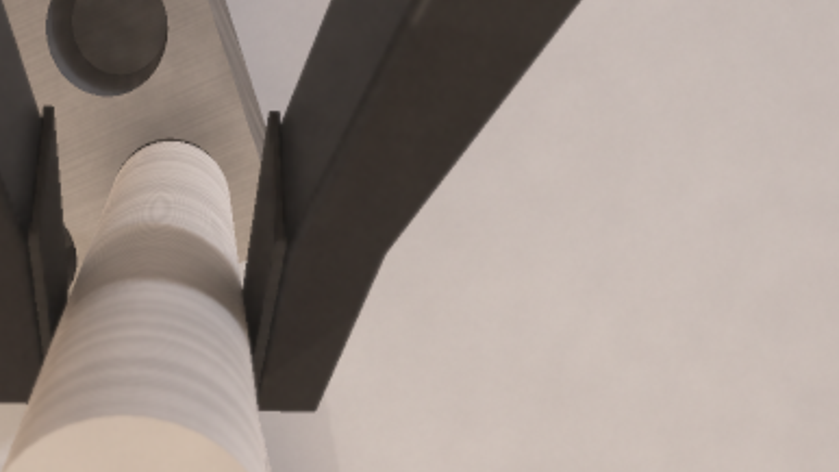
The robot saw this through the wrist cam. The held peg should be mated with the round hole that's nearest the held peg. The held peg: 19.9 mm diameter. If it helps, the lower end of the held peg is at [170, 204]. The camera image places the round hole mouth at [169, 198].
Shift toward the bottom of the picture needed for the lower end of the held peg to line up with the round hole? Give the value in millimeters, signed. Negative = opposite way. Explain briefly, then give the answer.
Tip at [170, 204], round hole at [169, 198]
Gap along the axis ≈ 16.7 mm
Pushed straight in, it lands at [169, 186]
Its miss has a component of 12.2 px toward the top of the picture
Scale that way ≈ 5.68 px/mm
Offset = 12.2 / 5.68 = 2.1 mm
So: 2.1
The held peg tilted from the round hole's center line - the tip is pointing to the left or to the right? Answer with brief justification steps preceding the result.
Tip at [170, 204]
50 mm back along its center line: [159, 292]
If it were straight, that would be at [172, 282]
The difference has a component of 12.6 px to the left
At about 8.22 px/mm, that's 12.6 / 8.22 = 1.5 mm
Its tail end leans asin(1.5 / 50) = 2° that way, so its tip points to the right
So: right
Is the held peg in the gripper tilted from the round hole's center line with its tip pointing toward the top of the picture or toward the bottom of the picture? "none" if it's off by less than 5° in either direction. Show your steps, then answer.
Tip at [170, 204]
50 mm back along its center line: [159, 292]
If it were straight, that would be at [172, 282]
The difference has a component of 10.0 px toward the bottom of the picture
At about 8.15 px/mm, that's 10.0 / 8.15 = 1.2 mm
Its tail end leans asin(1.2 / 50) = 1° that way, so its tip points toward the top of the picture
So: none
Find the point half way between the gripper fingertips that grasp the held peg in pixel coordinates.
[153, 346]
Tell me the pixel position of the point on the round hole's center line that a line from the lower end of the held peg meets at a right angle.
[169, 217]
